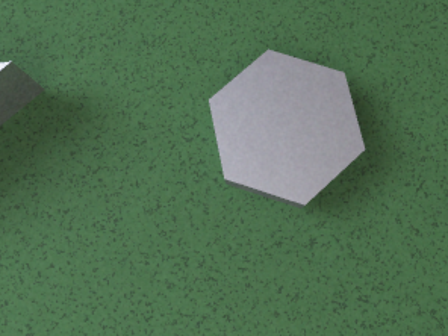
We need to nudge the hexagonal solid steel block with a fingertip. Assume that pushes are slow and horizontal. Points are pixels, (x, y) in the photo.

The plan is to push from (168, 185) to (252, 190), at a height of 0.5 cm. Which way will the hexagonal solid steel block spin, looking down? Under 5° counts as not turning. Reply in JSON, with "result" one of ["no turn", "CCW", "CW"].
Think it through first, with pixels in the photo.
In the photo, it goes mostly right.
The center of mass is at (284, 128).
The push's line passes below the center of mass.
Pushing right, below the center of mass, turns it counterclockwise.
Answer: {"result": "CCW"}
